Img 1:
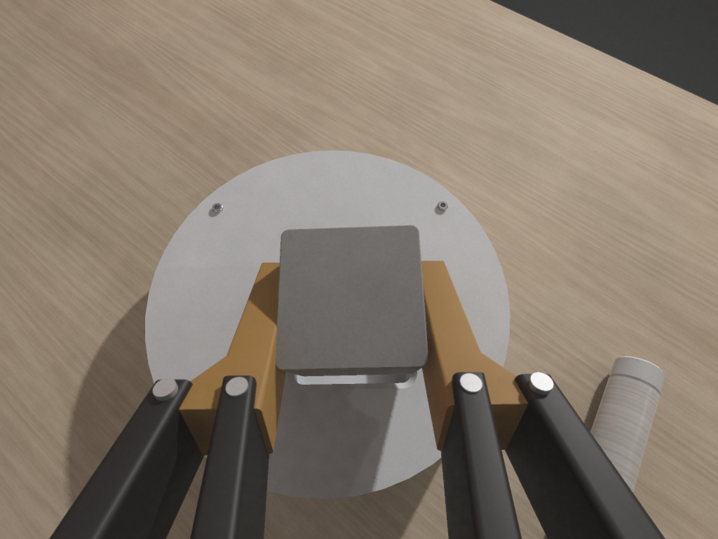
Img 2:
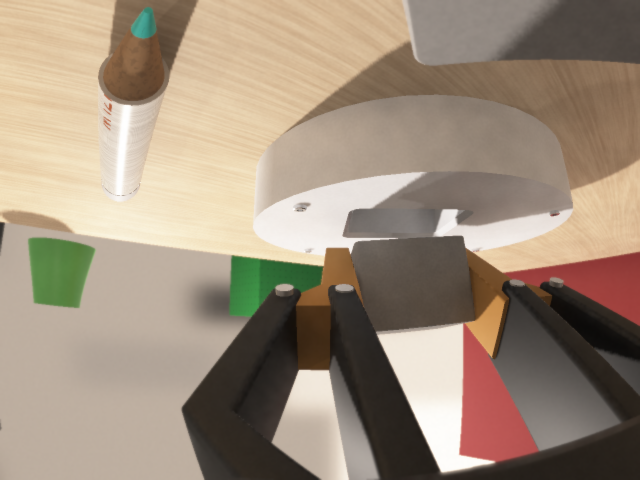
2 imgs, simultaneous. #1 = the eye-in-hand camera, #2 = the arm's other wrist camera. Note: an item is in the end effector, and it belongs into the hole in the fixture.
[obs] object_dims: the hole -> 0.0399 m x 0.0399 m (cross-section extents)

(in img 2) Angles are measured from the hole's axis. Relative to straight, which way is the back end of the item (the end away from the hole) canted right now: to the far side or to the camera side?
Camera side
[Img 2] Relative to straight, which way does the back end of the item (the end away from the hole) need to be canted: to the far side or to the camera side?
Far side
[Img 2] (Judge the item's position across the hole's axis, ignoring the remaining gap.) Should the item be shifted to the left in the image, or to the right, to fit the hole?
It should be shifted to the right.
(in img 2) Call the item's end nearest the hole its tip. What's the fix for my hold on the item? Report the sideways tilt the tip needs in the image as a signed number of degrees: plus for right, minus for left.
4°
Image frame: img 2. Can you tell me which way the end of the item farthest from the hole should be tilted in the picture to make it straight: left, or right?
Left
